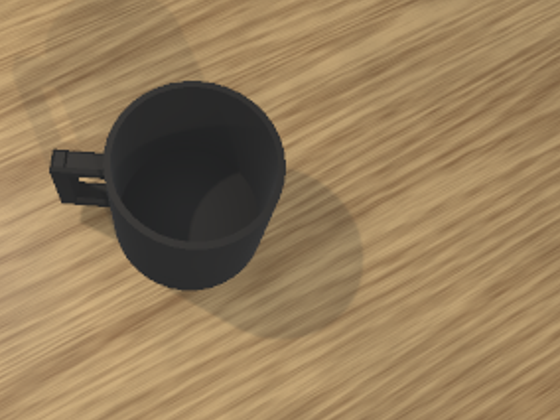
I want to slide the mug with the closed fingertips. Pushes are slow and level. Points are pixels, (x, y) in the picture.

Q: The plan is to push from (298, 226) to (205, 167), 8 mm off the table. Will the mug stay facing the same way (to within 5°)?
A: No

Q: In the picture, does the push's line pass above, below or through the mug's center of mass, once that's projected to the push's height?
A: Above it

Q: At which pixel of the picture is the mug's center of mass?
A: (179, 194)

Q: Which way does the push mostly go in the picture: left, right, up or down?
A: left
